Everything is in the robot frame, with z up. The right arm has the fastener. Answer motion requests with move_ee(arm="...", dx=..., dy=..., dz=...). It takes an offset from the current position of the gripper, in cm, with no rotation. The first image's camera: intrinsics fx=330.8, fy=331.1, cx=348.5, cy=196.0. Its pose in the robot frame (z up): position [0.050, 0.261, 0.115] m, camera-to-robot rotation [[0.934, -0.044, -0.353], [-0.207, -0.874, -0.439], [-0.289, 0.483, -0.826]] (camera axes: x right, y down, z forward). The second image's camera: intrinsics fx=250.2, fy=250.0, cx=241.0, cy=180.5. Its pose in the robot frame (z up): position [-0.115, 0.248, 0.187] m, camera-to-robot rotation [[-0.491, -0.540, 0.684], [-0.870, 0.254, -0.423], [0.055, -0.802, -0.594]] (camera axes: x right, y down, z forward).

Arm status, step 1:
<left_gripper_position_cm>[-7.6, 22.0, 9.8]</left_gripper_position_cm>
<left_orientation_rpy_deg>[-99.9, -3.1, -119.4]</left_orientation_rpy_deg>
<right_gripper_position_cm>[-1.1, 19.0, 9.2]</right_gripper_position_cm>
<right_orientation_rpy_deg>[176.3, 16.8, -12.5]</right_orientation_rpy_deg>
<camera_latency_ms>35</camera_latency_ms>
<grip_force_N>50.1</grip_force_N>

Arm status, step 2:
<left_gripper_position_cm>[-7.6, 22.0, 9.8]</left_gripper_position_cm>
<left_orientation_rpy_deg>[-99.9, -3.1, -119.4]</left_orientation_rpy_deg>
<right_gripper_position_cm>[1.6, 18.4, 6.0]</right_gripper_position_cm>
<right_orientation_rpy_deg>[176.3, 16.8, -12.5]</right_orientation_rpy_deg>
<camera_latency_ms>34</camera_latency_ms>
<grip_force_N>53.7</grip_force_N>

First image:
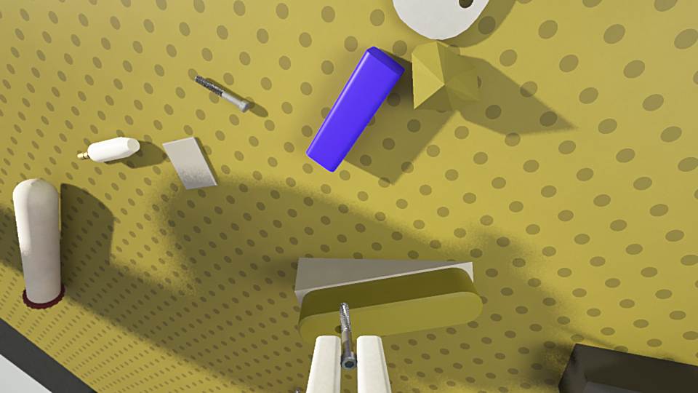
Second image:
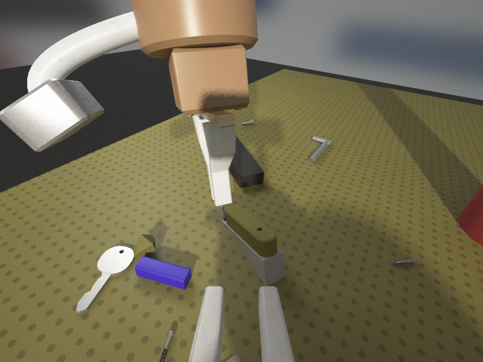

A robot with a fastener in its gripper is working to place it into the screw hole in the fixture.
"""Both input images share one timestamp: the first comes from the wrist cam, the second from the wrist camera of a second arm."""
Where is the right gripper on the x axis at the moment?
1.6 cm
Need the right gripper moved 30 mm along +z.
move_ee(arm="right", dx=0.0, dy=0.0, dz=3.0)
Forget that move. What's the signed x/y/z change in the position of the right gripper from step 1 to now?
[2.7, -0.6, -3.2]
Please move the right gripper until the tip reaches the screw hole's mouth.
move_ee(arm="right", dx=-1.1, dy=-2.6, dz=-1.2)
